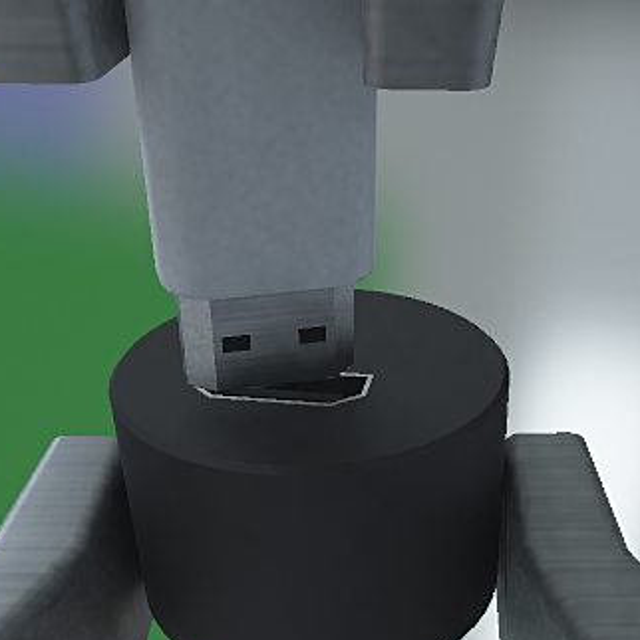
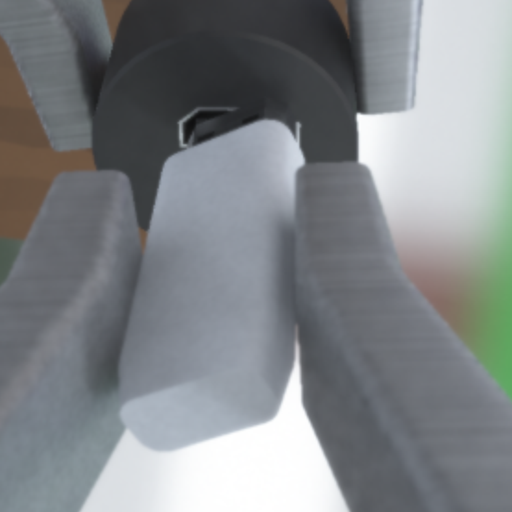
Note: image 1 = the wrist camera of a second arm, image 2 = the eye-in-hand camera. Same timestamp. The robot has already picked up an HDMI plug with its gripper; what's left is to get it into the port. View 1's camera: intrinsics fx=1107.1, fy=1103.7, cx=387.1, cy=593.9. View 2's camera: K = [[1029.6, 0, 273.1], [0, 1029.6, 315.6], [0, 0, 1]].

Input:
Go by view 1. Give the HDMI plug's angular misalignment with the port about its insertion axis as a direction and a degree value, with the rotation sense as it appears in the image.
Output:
anticlockwise 26 deg
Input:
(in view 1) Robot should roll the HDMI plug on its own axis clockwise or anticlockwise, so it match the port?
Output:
clockwise
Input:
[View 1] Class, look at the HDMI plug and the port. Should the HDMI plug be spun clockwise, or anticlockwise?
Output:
clockwise
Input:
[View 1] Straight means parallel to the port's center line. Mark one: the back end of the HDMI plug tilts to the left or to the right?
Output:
right
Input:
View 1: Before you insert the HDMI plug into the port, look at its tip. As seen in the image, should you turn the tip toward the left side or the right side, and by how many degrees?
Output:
The right side, 2 degrees
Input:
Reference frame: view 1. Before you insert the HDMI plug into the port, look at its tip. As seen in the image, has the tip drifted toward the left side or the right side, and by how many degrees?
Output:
The left side, 2 degrees
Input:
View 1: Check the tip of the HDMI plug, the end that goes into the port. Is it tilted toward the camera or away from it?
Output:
Away from it
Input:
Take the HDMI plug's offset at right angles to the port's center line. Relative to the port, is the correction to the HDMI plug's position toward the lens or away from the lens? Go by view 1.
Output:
Away from the lens
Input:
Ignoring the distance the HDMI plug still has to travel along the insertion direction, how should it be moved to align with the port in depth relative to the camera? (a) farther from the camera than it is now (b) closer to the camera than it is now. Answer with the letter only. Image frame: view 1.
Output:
a
